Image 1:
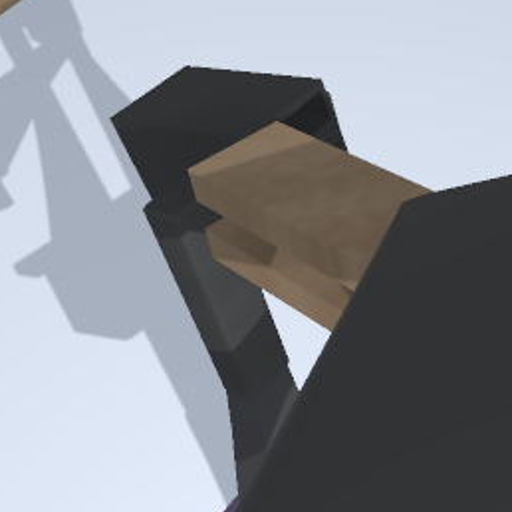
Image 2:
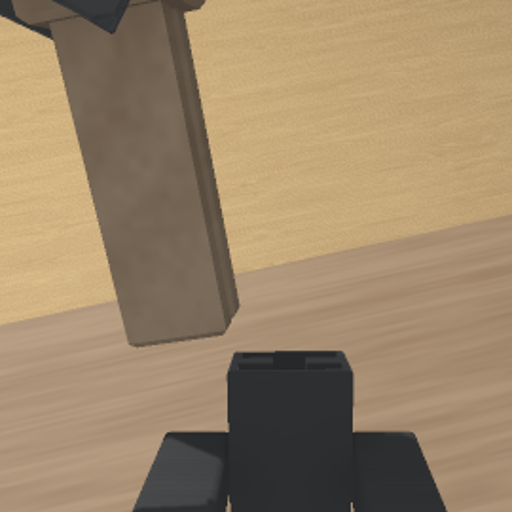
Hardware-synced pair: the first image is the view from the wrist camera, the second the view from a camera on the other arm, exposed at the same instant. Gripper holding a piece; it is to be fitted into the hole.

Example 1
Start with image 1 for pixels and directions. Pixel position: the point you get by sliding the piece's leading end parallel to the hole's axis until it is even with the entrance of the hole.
[223, 183]

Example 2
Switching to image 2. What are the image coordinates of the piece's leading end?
[187, 329]

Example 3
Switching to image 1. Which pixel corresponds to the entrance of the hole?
[306, 155]

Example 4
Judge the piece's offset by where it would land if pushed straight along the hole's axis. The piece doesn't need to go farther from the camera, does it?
Yes, it does.

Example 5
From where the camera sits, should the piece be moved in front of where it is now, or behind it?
behind

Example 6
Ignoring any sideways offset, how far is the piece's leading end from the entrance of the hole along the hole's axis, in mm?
3.7 mm

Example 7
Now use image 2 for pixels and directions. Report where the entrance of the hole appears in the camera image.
[289, 360]

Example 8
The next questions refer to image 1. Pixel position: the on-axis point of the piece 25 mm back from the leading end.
[366, 253]

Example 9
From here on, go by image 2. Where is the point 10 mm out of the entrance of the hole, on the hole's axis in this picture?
[289, 290]

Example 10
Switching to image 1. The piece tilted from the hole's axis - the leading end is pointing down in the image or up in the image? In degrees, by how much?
Up, 11.1°

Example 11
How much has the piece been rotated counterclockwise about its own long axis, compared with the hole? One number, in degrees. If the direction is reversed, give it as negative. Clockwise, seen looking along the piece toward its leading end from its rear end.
-5.7

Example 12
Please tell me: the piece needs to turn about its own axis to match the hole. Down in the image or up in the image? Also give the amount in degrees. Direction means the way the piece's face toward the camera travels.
Down, 5.7°

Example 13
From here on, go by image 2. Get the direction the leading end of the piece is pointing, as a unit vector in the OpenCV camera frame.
[0.16, 0.91, 0.39]

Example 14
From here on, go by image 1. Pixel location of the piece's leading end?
[241, 187]

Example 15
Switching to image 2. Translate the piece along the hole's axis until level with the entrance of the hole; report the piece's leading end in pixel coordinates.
[188, 354]

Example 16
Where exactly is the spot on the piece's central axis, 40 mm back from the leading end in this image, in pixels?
[124, 37]

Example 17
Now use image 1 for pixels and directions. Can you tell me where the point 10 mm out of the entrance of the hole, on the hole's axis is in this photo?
[355, 163]

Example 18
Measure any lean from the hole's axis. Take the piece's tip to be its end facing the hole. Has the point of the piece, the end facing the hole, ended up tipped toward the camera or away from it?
Away from it

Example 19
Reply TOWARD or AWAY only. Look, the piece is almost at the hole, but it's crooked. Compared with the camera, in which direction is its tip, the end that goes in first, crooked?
AWAY

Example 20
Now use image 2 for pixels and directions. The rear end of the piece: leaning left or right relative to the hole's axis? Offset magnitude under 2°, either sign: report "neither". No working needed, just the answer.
Left

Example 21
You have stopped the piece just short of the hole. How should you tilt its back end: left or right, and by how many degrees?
Right, 9.7°
